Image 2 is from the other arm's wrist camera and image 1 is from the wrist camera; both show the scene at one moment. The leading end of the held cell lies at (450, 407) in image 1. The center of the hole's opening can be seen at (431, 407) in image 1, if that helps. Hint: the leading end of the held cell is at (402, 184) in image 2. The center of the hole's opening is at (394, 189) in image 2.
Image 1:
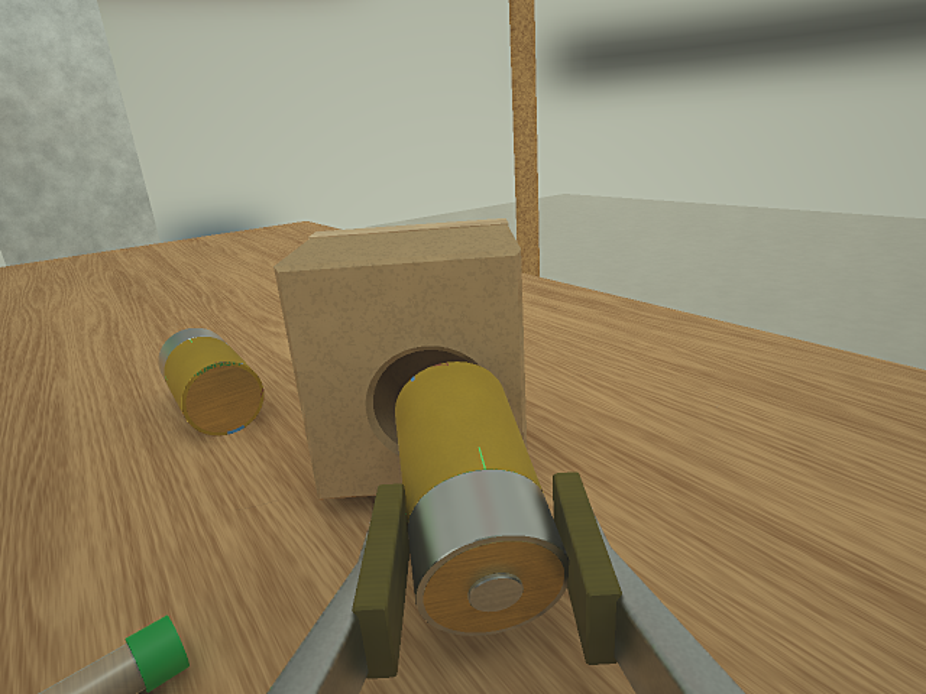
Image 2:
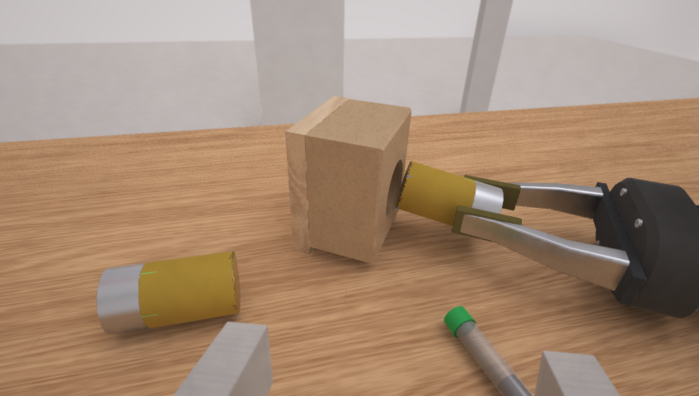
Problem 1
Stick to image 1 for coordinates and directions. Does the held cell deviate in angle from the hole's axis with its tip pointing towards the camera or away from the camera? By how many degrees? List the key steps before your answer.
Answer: Tip at (450, 407)
50 mm back along its center line: (484, 546)
If it were straight, that would be at (449, 515)
The difference has a component of 33.8 px away from the camera
At about 3.74 px/mm, that's 33.8 / 3.74 = 9.0 mm
Its tail end leans asin(9.0 / 50) = 10° that way, so its tip points towards the camera
=> towards, 10°

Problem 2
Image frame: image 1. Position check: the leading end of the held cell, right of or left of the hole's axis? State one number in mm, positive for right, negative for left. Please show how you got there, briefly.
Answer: Tip at (450, 407), hole at (431, 407)
Gap along the axis ≈ 3.9 mm
Pushed straight in, it lands at (450, 401)
Its miss has a component of 19.0 px right
Scale that way ≈ 3.3 px/mm
Offset = 19.0 / 3.3 = 5.8 mm
=> 5.8

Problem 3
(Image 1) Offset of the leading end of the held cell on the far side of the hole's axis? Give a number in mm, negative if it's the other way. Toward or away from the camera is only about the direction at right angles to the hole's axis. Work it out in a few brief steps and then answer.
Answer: Image 1: tip at (450, 407), hole at (431, 407)
Image 2: tip at (402, 184), hole at (394, 189)
Let g be the gap along the axis, d the offset away from image 1's camera, and s the offset to the right in image 1
s ≈ 5.8 mm
In image 1 it looks -0.4 mm out along the axis: 0.46 g + 0.89 d - 0.03 s = -0.4
In image 2 it looks 4.6 mm out along the axis: 0.98 g + 0.07 d + 0.16 s = 4.6
Solving: g = 3.9 mm, d = -2.3 mm
=> -2.3
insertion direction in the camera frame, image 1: [-0.01, -0.36, 0.93]
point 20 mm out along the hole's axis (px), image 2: (424, 195)
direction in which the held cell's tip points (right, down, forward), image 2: [-0.95, -0.30, 0.06]
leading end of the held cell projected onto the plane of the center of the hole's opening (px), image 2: (397, 183)
